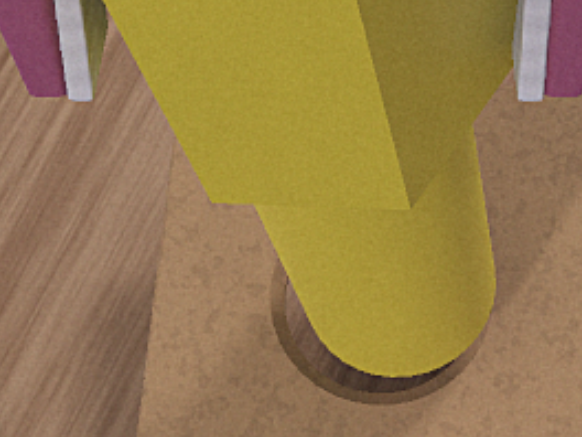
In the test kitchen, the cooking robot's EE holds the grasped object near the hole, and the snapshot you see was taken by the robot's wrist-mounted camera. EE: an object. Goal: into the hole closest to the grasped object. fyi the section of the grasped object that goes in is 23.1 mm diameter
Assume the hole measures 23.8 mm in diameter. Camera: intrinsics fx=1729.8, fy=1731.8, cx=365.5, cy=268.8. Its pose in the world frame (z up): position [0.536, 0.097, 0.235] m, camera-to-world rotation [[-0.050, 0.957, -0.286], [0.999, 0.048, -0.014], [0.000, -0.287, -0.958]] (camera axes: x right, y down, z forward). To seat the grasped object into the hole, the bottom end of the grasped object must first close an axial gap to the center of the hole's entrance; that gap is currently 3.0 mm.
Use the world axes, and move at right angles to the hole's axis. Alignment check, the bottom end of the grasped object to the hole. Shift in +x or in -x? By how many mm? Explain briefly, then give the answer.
Move right ≈ -2.4 mm, along [0.00, 1.00, 0.00]
Move away from the camera ≈ -0.1 mm, along [-1.00, 0.00, 0.00]
x: -2.4 × 0.0 + -0.1 × -1.0 = 0.1 mm
=> +x, 0.1 mm
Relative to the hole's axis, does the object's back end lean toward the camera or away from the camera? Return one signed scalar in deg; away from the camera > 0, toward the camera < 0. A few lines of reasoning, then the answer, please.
If it were straight, the object would be seen about 16° from end-on
It's seen about 20° from end-on
Its back end leans 20 - 16 = 4° away from the camera, so its lower end points toward the camera
=> 4
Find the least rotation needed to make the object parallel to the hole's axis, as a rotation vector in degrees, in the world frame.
[-7, 3, 0]
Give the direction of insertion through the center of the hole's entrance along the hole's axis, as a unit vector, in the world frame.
[0.00, 0.00, -1.00]
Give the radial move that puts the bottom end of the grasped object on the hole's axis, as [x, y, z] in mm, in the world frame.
[0.1, -2.4, 0.0]
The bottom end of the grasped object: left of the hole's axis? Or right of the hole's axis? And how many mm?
right, 2.4 mm
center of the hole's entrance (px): (381, 296)
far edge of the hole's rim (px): (385, 204)
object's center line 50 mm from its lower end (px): (346, 111)
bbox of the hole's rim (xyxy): [284, 204, 477, 390]
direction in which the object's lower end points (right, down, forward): [0.12, 0.34, 0.93]
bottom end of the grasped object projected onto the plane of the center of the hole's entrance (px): (400, 296)
